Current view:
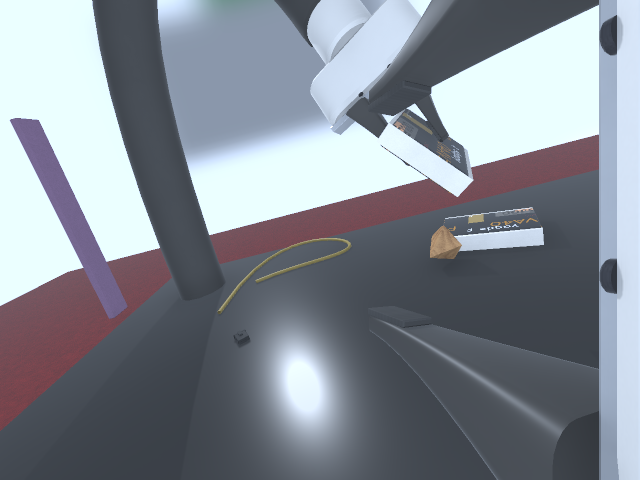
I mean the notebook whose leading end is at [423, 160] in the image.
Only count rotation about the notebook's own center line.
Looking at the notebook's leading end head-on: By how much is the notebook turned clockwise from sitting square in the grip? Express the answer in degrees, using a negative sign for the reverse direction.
-17
